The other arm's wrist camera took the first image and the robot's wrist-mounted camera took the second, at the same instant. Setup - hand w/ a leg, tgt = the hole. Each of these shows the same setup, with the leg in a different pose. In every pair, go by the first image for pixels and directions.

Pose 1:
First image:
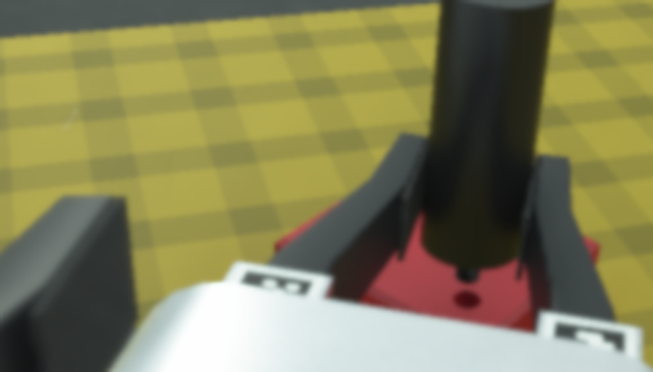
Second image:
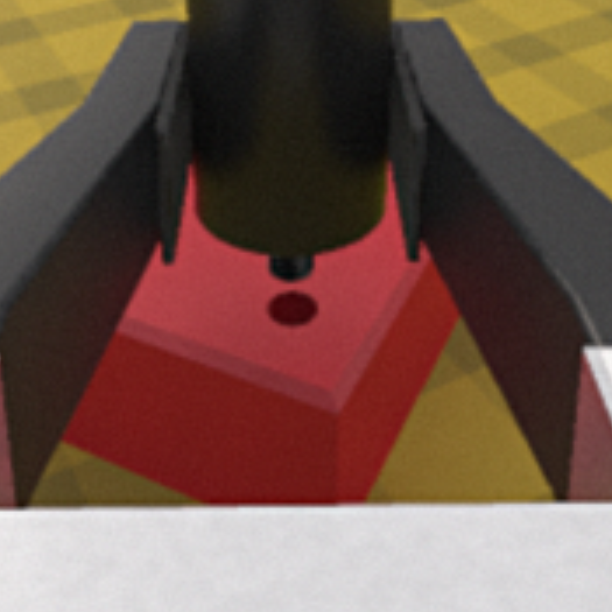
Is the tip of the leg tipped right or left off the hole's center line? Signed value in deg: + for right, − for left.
0

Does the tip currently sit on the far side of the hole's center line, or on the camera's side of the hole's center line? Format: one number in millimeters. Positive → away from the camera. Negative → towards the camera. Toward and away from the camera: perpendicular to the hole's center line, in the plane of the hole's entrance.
-3.1
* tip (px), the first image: (467,277)
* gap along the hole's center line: 8.9 mm

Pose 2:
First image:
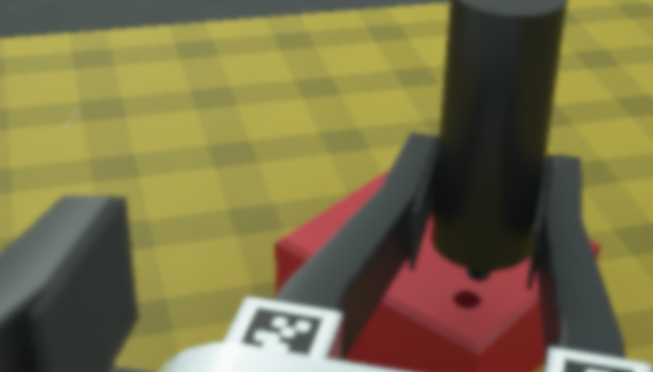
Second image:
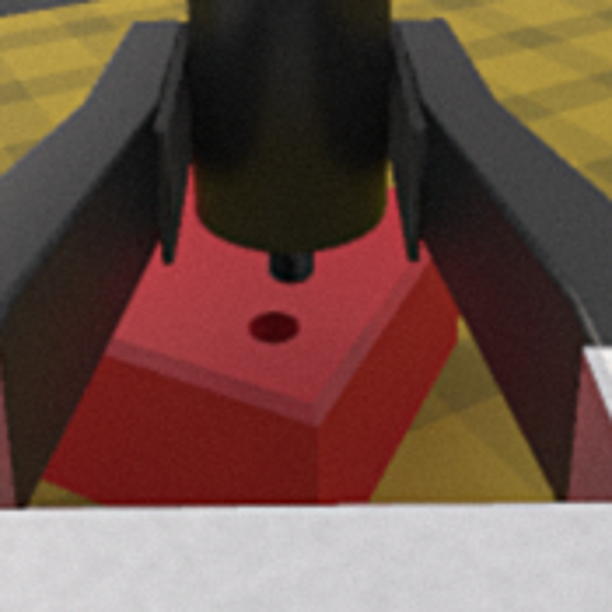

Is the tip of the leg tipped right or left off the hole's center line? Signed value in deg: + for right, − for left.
0

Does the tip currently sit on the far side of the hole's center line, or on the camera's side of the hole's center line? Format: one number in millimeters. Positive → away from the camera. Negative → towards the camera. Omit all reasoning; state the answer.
-2.6
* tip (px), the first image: (478,274)
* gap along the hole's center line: 9.9 mm

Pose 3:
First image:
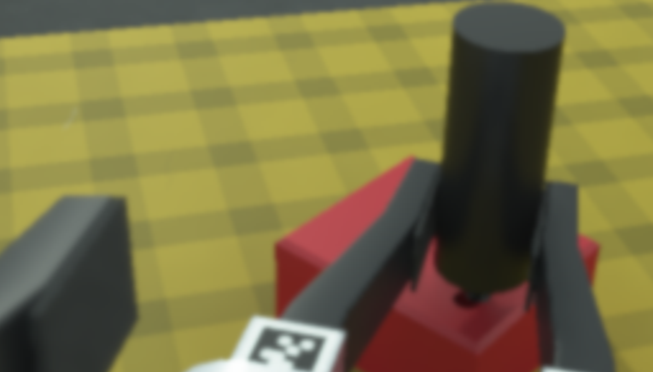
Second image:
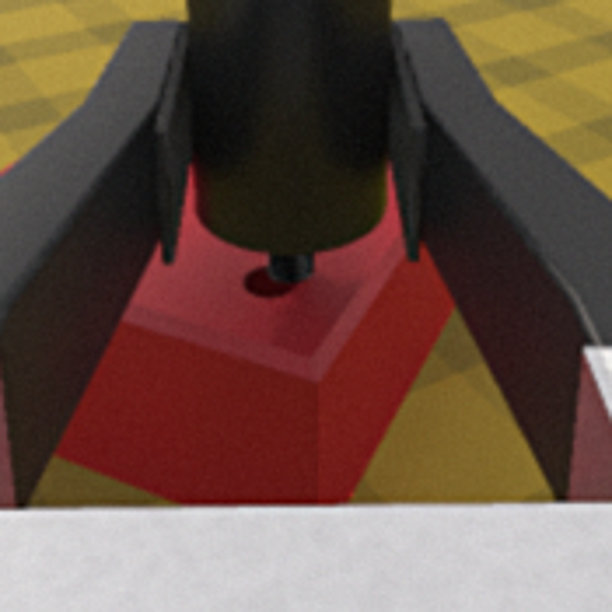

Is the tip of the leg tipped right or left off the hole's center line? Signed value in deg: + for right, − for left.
0

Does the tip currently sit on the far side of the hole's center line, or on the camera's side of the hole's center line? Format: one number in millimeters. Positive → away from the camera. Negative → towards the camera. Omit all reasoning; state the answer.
1.7
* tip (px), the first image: (479,295)
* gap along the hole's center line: 0.2 mm

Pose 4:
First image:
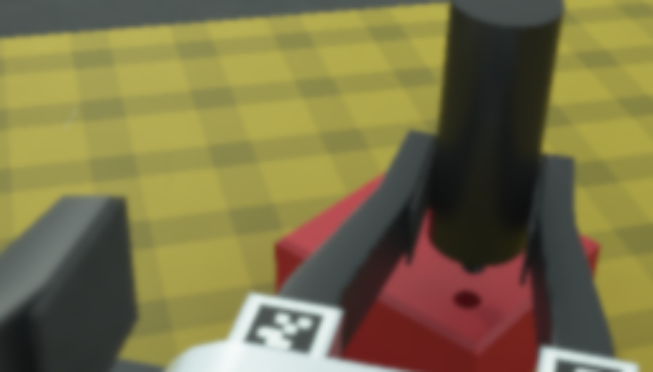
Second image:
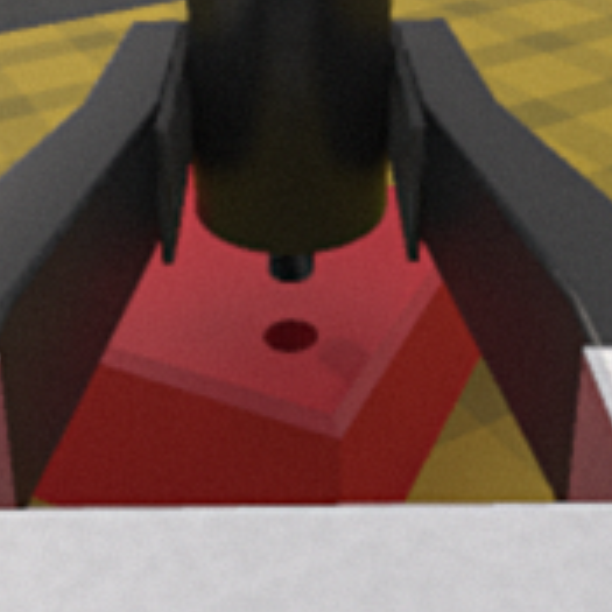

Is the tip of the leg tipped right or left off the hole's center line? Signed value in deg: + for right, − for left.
-1

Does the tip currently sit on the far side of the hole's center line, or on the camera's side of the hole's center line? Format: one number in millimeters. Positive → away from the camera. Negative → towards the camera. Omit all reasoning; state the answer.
4.6
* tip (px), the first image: (472,267)
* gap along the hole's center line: 6.1 mm

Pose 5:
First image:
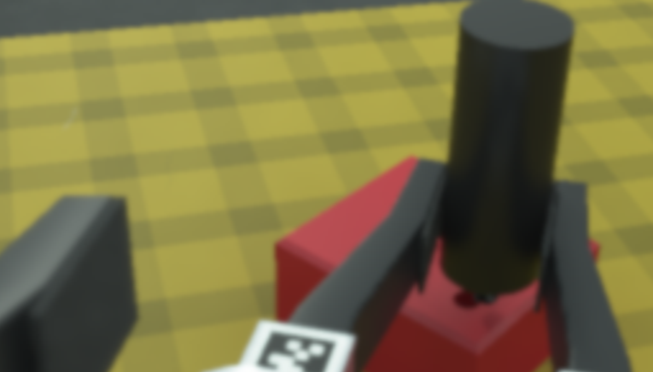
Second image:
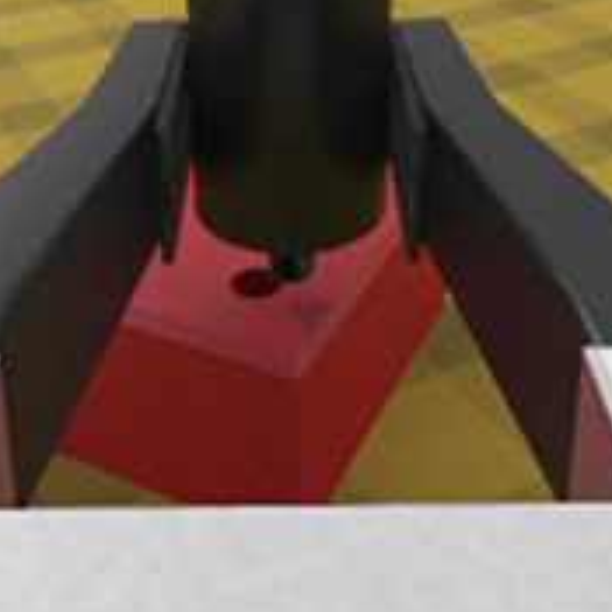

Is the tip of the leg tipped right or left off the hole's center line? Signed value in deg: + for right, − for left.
0

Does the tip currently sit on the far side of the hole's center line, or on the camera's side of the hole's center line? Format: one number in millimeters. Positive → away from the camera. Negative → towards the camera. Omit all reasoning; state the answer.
-2.1
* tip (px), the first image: (485,297)
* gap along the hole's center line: 3.0 mm
